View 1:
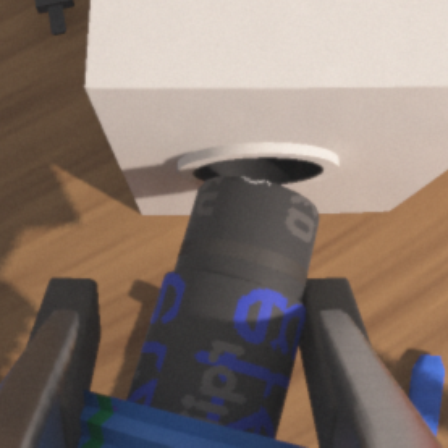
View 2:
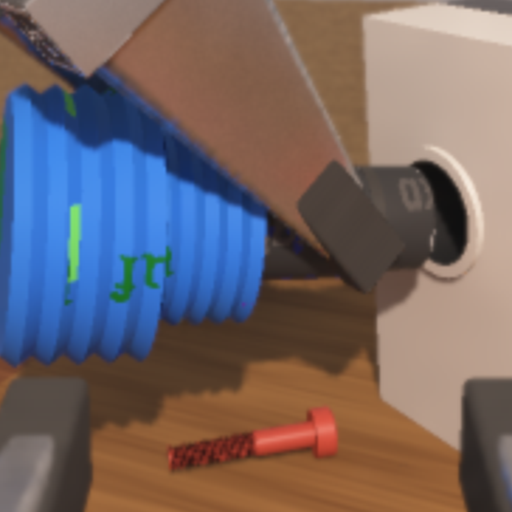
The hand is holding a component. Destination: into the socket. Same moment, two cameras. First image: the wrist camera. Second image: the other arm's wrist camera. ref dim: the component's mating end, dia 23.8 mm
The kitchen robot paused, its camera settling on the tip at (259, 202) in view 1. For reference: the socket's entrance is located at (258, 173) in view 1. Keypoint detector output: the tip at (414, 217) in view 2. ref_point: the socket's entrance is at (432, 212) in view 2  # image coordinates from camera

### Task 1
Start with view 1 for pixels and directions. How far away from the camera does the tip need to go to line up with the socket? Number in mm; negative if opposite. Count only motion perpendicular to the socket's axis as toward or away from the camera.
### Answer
0.1
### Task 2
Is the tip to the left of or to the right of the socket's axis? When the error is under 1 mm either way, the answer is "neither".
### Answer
neither
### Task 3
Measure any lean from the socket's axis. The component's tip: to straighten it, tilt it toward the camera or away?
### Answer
Toward, by 10°.
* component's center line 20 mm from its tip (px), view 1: (233, 301)
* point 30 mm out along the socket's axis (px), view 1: (261, 330)
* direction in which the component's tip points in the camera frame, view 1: [0.26, -0.81, 0.52]
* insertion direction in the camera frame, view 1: [0.00, -0.92, 0.40]
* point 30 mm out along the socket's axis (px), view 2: (329, 244)
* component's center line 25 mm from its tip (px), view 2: (313, 218)
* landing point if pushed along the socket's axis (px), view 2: (433, 211)
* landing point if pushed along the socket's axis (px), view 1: (258, 172)
